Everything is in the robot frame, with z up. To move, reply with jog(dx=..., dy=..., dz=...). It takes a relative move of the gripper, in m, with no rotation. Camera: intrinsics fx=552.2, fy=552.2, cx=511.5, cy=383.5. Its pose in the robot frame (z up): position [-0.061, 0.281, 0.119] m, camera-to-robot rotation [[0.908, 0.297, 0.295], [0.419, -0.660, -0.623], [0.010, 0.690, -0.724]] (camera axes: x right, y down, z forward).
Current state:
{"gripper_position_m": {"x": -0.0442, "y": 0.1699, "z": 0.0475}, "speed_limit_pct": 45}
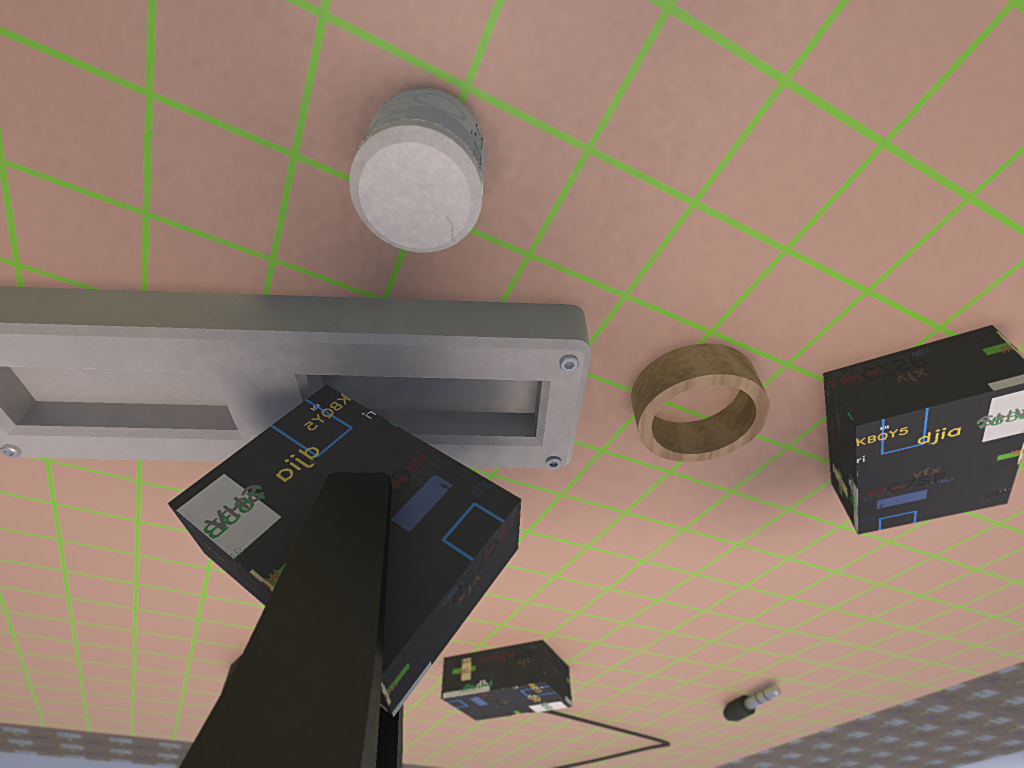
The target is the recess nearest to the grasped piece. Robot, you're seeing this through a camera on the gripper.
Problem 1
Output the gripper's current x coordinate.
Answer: -0.0442
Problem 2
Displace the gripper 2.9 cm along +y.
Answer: jog(dx=0.0000, dy=0.0290, dz=0.0000)
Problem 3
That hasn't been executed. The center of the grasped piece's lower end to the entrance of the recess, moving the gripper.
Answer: jog(dx=0.0000, dy=0.0001, dz=-0.0172)
